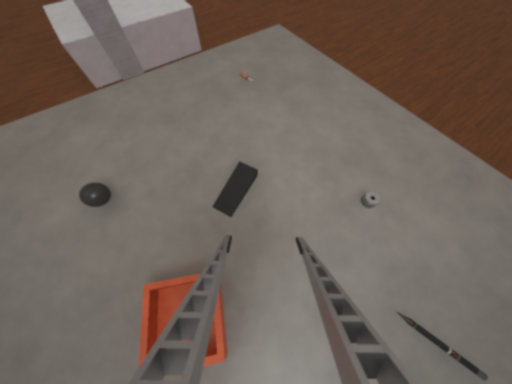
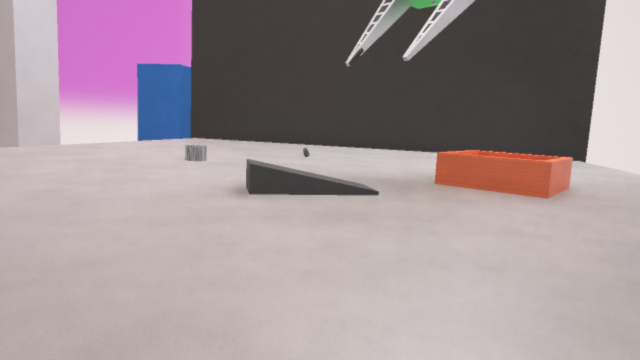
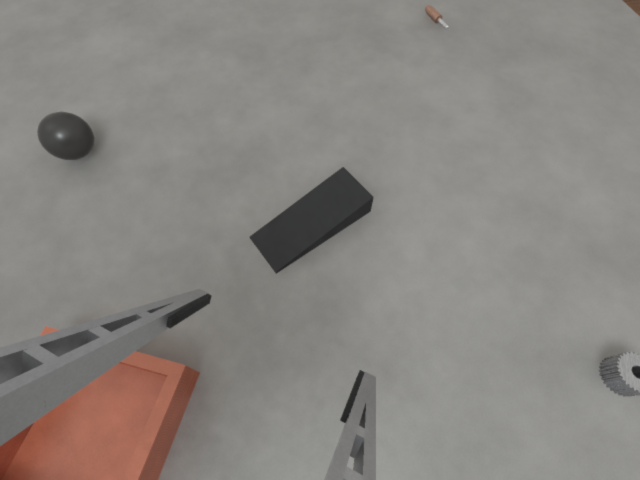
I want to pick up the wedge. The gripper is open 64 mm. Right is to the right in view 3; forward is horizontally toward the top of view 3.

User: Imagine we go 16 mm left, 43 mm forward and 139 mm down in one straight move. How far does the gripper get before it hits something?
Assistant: About 112 mm
